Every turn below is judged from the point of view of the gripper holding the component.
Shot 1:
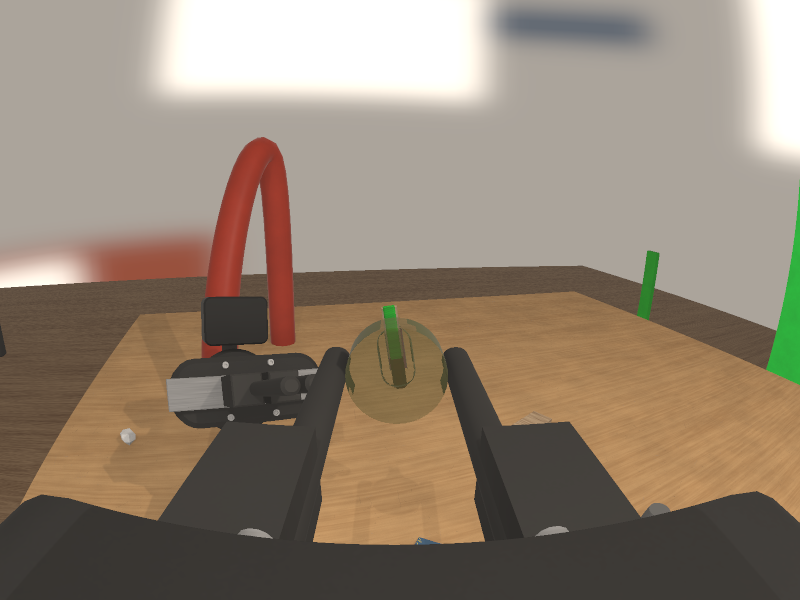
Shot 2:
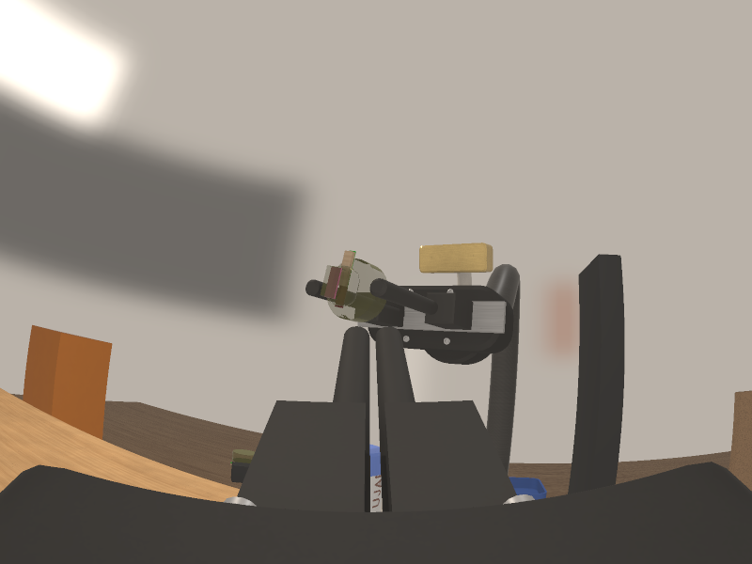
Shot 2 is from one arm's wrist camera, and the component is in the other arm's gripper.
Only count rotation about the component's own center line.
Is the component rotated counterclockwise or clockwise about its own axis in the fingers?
Counterclockwise

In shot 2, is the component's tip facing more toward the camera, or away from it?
Toward
